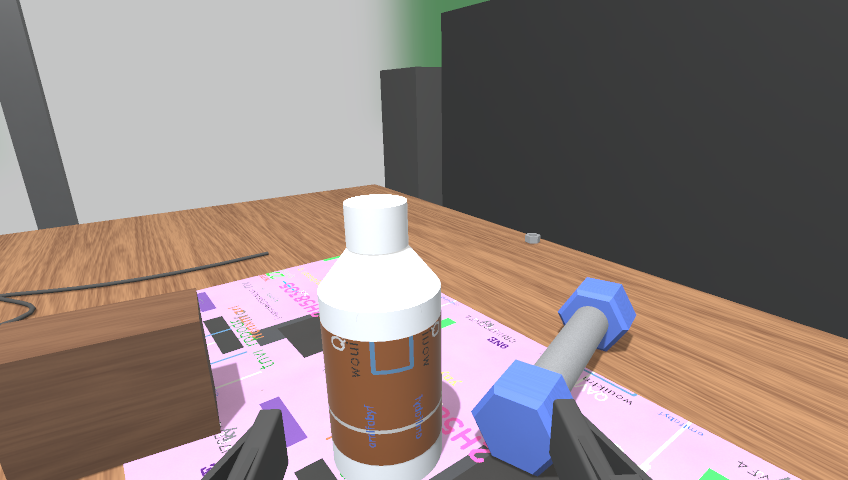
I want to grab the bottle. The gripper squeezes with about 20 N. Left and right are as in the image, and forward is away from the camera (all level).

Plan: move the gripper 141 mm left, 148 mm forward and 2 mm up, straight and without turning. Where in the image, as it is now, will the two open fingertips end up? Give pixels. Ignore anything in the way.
[121, 256] and [248, 253]

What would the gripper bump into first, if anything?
The bottle

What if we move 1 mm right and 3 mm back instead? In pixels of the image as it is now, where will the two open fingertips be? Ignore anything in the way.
[285, 444] and [556, 434]

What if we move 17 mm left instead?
[226, 437] and [492, 427]

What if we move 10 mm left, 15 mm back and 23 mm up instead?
[214, 403] and [532, 392]

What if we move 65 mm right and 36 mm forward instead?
[496, 359] and [703, 353]
